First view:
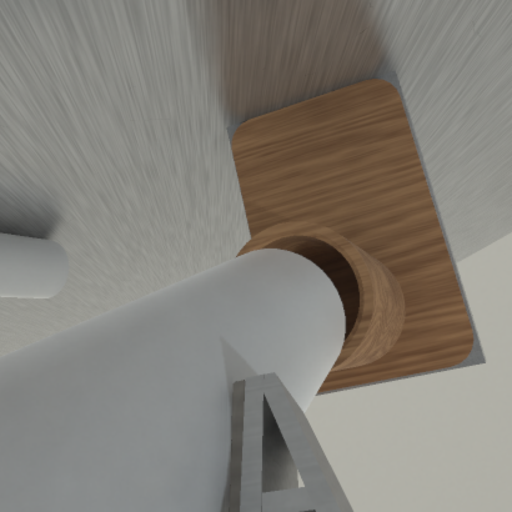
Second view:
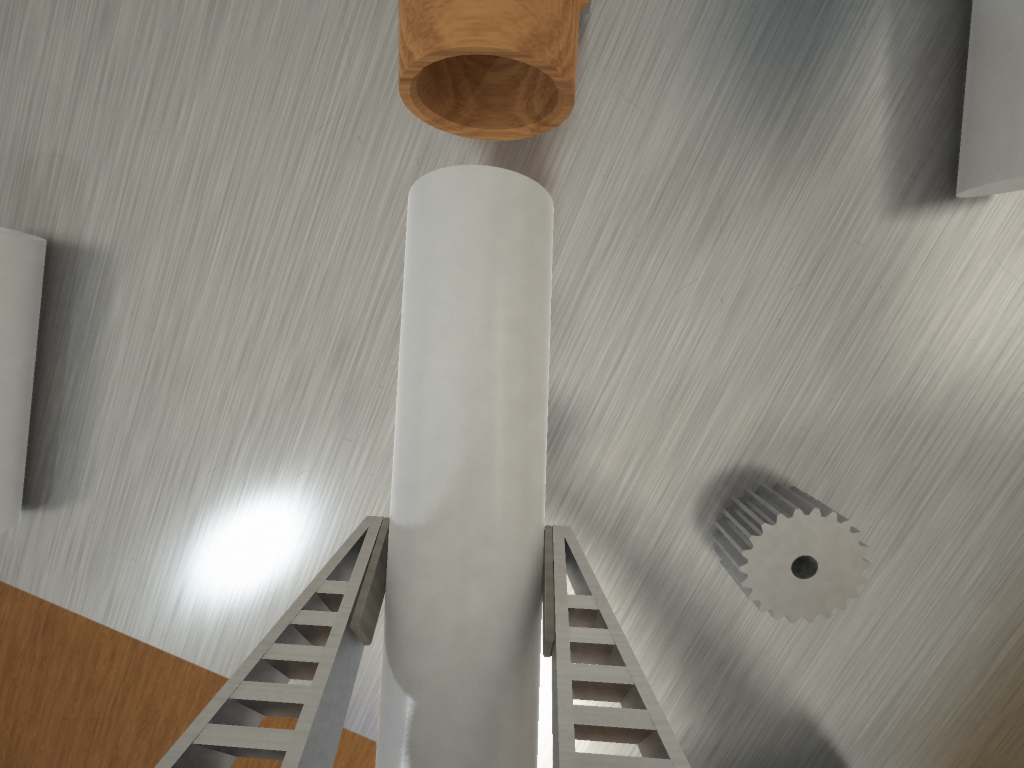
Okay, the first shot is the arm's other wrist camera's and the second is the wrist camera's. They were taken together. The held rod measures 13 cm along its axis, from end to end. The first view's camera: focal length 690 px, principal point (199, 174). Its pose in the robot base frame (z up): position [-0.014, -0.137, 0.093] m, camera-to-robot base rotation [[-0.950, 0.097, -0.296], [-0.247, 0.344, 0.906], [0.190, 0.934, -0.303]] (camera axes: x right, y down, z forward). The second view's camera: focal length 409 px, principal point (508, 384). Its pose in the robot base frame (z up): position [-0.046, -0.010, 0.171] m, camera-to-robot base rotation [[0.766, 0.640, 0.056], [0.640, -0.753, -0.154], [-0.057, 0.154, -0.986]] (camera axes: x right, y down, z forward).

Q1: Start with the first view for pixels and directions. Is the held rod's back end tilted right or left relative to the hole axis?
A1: right

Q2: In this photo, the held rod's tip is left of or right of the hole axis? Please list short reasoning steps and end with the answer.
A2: Tip at (273, 320), hole at (295, 297)
Gap along the axis ≈ 23.2 mm
Pushed straight in, it lands at (301, 322)
Its miss has a component of 4.4 px right
Scale that way ≈ 4.04 px/mm
Offset = 4.4 / 4.04 = 1.1 mm
Answer: right

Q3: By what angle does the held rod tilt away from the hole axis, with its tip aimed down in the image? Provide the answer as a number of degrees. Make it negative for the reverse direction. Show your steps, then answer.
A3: Tip at (273, 320)
50 mm back along its center line: (187, 393)
If it were straight, that would be at (173, 311)
The difference has a component of 82.2 px down in the image
At about 7.19 px/mm, that's 82.2 / 7.19 = 11.4 mm
Its back end leans asin(11.4 / 50) = 13° that way, so its tip points up in the image
Answer: -13

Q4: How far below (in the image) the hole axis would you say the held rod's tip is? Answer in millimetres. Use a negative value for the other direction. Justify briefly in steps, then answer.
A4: Tip at (273, 320), hole at (295, 297)
Gap along the axis ≈ 23.2 mm
Pushed straight in, it lands at (301, 322)
Its miss has a component of 25.5 px down in the image
Scale that way ≈ 4.22 px/mm
Offset = 25.5 / 4.22 = 6.0 mm
Answer: 6.0
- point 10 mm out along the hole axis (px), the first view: (284, 294)
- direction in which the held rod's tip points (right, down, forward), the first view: [0.34, -0.01, 0.94]
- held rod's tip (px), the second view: (481, 208)
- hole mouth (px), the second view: (487, 103)
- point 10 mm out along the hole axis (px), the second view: (486, 153)
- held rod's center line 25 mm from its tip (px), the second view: (476, 326)
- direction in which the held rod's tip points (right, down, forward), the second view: [0.04, -1.00, 0.08]
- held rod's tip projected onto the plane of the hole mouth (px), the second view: (485, 87)
